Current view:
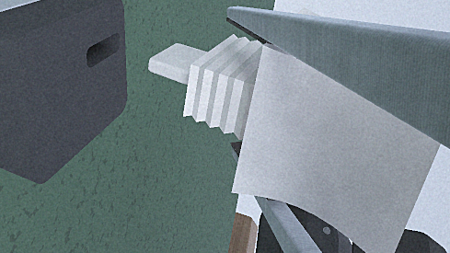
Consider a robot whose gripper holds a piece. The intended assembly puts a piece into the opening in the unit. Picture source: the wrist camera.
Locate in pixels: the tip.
(163, 56)

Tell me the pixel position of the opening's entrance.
(104, 49)

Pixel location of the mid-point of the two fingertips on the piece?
(234, 83)

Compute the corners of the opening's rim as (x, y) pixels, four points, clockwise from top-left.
(86, 49), (119, 31), (120, 49), (87, 69)

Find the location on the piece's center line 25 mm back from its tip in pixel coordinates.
(221, 75)

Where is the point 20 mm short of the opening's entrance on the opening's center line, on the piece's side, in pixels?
(145, 55)

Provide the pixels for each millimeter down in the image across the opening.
2.2

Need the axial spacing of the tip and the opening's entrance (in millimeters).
26.6

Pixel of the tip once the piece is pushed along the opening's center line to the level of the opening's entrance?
(108, 48)

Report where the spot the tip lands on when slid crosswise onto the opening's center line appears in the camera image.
(159, 57)

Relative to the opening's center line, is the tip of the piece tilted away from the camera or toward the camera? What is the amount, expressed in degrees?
3° away

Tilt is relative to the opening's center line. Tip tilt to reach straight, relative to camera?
3° toward the camera.

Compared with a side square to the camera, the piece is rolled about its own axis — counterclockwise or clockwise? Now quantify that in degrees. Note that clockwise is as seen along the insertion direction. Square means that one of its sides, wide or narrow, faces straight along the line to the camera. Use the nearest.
25° counterclockwise

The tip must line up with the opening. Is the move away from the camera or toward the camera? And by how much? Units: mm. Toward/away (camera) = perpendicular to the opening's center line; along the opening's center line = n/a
3.8 mm toward

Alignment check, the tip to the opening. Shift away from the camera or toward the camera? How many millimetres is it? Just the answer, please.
3.8 mm toward

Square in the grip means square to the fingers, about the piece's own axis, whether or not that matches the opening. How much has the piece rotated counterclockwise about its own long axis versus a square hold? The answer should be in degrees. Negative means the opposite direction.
-1

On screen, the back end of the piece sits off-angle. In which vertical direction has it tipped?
Down
